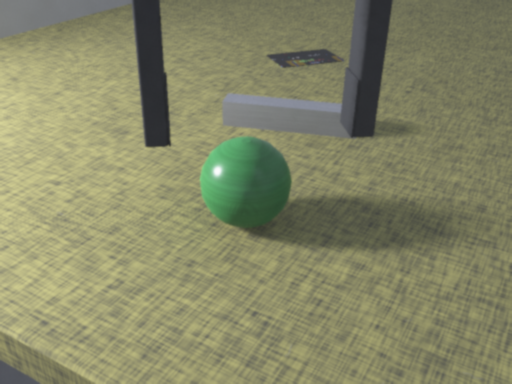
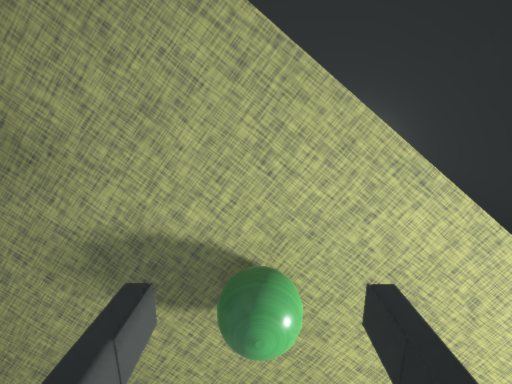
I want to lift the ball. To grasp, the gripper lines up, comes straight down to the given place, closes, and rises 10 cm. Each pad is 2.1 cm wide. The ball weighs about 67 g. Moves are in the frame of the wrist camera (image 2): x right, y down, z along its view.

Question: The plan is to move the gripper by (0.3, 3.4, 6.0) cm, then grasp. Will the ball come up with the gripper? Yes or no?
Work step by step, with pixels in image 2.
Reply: Open fingertips: (192, 316) and (332, 317)
Their height above the table: 3.7 cm
Way in: clear.
The fingers overlap it by 2.2 cm from their tips.
Width at the pads: 5.6 cm
Once gripped, the pads press on it about 10° from head-on.
Weight: about 67 g
Center of mass: (259, 310), 0.1 cm horizontally from the middle of where it's gripped
The pads can hold that.
Answer: Yes

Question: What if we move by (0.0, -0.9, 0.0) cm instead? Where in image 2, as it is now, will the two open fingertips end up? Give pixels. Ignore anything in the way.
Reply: (156, 283) and (365, 283)

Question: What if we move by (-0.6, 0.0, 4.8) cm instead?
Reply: (173, 271) and (323, 272)

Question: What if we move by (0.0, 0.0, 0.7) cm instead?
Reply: (160, 297) and (358, 298)

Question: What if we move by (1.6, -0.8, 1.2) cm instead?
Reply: (195, 276) and (386, 277)

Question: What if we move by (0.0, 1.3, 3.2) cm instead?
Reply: (176, 302) and (342, 303)

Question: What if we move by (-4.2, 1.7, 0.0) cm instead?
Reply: (61, 340) and (269, 342)

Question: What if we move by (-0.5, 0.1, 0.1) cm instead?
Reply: (144, 305) and (351, 306)
